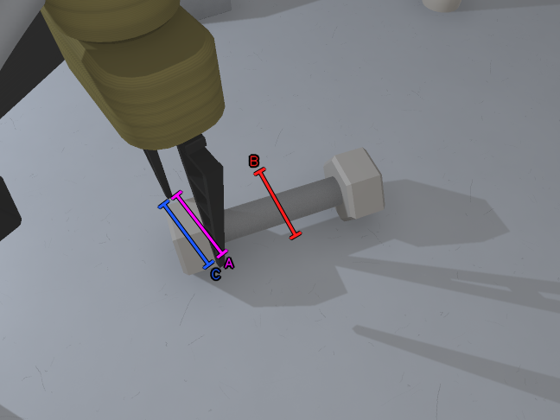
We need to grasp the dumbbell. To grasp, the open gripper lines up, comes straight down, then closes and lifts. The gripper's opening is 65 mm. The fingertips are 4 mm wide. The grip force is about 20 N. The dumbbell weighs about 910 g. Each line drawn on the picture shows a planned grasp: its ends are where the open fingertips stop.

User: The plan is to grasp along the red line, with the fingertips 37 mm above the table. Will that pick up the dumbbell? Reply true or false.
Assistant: false
